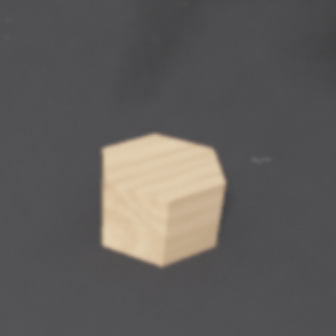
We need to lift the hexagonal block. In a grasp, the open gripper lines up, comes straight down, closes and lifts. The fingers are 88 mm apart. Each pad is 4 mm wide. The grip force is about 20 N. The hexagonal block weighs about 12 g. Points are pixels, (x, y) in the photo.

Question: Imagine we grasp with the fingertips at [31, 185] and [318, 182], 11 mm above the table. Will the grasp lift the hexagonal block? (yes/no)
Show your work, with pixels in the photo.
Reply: Way in: clear.
The fingers overlap it by 11 mm from their tips.
Width at the pads: 32 mm
Once gripped, the pads press on it head-on.
Weight: about 12 g
Center of mass: [158, 196], 7 mm horizontally from the middle of where it's gripped
The pads can hold that.
Answer: yes
